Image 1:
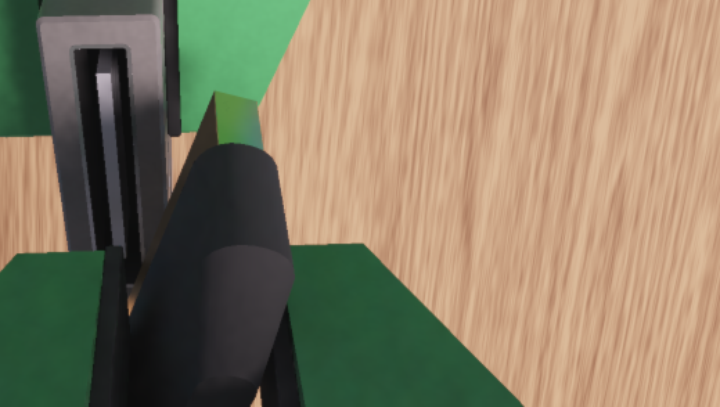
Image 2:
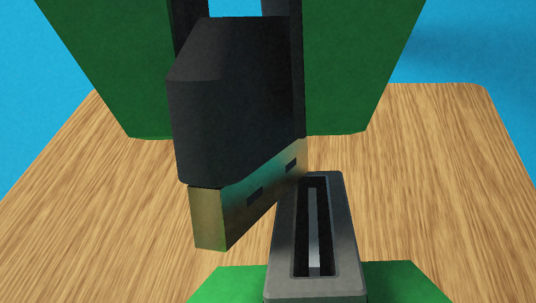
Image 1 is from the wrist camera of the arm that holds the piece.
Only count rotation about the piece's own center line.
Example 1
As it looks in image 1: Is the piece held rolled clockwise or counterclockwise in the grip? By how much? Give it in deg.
19° clockwise
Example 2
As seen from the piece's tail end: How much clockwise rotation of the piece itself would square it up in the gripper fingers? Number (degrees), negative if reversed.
-19
